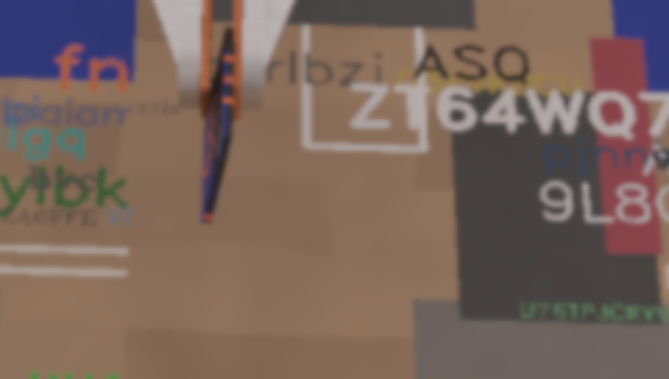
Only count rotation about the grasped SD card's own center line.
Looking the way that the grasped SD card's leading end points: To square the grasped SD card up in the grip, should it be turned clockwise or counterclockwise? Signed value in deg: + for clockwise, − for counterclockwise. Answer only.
10

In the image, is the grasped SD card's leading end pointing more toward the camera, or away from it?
Toward

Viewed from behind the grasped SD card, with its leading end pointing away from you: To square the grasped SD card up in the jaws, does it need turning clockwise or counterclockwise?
Clockwise
